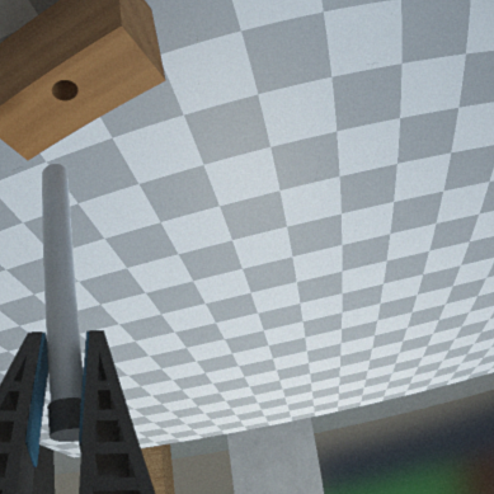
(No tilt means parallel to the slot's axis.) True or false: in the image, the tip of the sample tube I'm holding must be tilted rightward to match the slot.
True
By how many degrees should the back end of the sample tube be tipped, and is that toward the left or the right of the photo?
3°, toward the left.
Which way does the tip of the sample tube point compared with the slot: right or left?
Left
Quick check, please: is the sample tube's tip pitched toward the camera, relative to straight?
No
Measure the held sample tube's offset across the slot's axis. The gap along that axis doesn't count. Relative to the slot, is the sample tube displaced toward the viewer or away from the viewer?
Away from the viewer
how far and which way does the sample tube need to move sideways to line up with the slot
1.9 mm right
